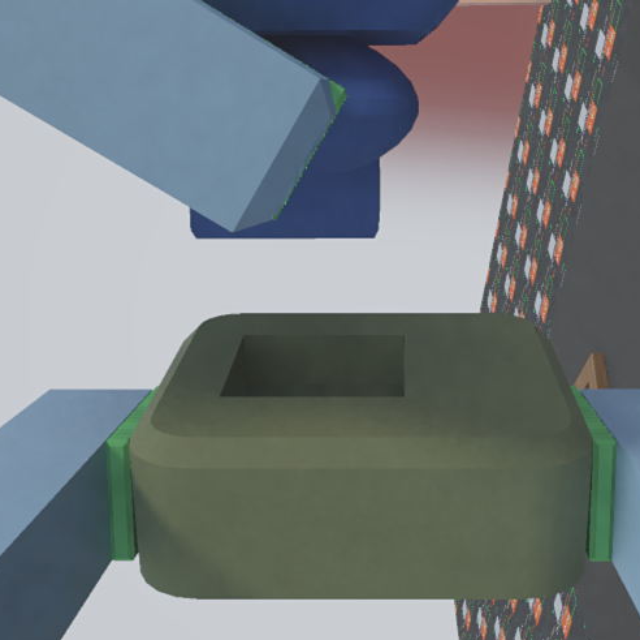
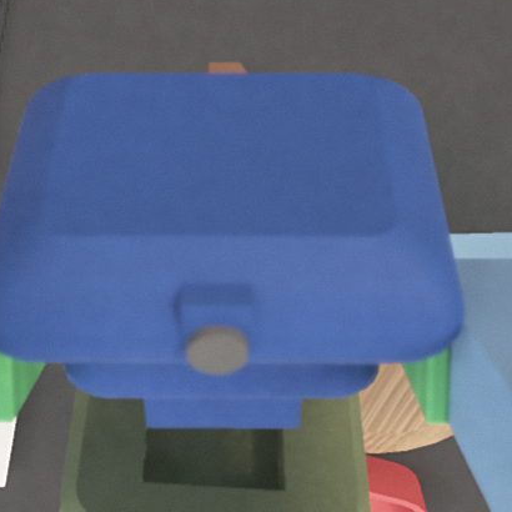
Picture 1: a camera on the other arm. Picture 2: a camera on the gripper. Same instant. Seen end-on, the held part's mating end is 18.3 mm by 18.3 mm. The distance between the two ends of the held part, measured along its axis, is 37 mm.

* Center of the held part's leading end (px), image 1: x=293, y=227
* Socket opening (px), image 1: x=319, y=363
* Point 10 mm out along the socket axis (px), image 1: x=317, y=276
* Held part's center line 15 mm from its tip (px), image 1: x=289, y=81
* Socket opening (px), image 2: x=215, y=426
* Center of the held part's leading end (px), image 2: x=224, y=370
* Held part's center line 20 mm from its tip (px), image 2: x=222, y=260
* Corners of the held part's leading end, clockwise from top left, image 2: x=160, y=319, x=290, y=319, x=294, y=428, x=151, y=427
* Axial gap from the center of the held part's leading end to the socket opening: 15.3 mm
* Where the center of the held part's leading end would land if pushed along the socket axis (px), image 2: x=214, y=441
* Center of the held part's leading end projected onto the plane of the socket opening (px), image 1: x=297, y=363
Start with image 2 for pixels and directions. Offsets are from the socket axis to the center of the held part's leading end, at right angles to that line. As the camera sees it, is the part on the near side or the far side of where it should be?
the near side
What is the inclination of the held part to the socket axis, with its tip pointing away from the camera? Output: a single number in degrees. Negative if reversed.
0.7
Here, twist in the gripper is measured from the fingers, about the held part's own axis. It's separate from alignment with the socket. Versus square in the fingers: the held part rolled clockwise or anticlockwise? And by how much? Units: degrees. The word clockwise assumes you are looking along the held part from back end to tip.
0.0°
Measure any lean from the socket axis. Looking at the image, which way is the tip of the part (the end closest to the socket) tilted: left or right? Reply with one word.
right
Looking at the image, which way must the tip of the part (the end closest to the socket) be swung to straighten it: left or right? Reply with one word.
left
